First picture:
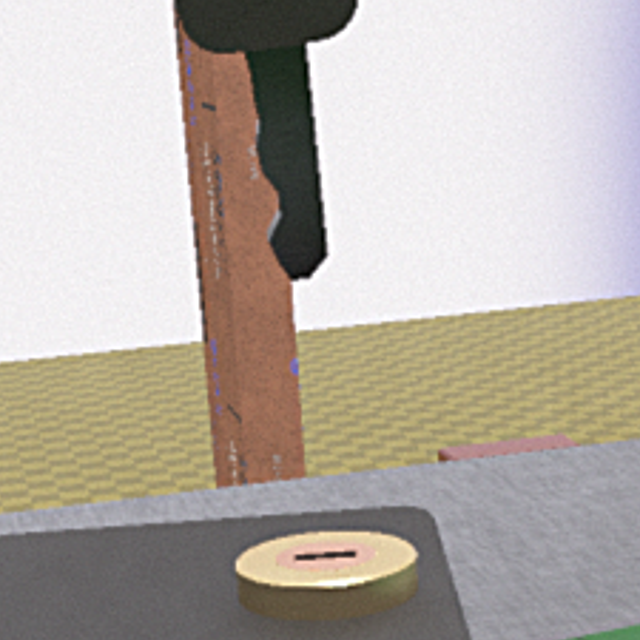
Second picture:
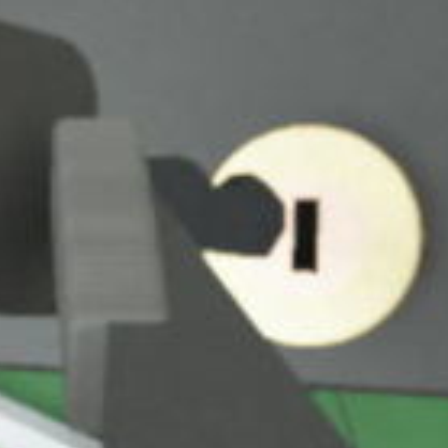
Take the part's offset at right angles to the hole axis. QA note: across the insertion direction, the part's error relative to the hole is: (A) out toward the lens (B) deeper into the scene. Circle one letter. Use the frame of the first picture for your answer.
B
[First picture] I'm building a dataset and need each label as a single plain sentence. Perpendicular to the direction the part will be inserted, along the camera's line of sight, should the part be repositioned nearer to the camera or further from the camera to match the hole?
It should be repositioned nearer to the camera.
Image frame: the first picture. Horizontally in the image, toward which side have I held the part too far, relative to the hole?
The left.
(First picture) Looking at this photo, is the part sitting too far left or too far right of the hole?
It's sitting too far left.
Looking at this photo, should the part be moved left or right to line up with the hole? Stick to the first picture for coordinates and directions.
It should be moved right.
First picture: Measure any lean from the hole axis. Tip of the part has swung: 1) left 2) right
2
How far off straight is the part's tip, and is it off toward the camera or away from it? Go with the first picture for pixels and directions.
20°, away from the camera
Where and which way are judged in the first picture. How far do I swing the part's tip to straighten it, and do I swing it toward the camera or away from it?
20°, toward the camera
